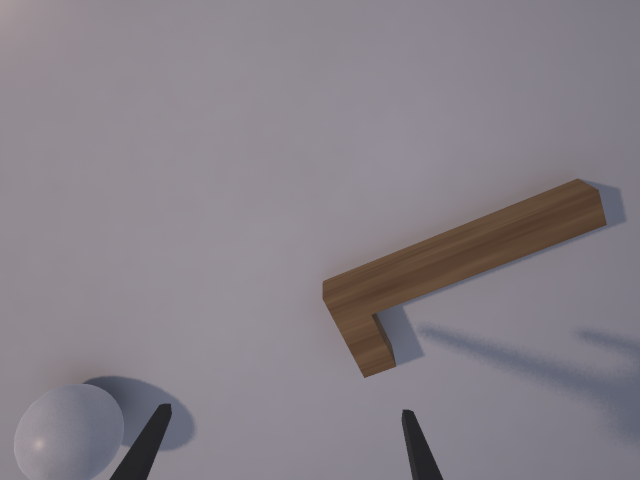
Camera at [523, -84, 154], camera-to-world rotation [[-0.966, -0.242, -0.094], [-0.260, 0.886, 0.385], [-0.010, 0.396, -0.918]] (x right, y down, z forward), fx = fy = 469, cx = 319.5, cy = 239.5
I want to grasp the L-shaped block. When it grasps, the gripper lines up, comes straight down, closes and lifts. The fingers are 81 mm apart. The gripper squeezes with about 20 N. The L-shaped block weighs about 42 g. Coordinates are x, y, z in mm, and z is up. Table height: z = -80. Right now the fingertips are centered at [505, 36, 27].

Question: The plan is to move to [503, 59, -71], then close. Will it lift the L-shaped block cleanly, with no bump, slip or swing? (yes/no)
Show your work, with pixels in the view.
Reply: Open fingertips: [220, 313] and [364, 317]
Their height above the table: 9 mm
Way in: a finger hits the L-shaped block at [365, 324].
Answer: no

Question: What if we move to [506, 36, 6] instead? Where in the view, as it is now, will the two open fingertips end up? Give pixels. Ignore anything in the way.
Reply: [183, 367] and [390, 373]
